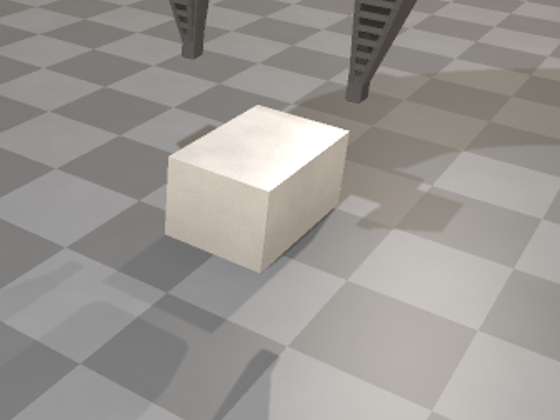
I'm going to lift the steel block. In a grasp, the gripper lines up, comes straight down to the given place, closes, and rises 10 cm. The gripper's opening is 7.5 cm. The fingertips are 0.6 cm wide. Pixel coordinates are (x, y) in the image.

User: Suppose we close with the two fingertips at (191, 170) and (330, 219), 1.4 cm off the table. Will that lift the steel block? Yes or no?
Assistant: Yes
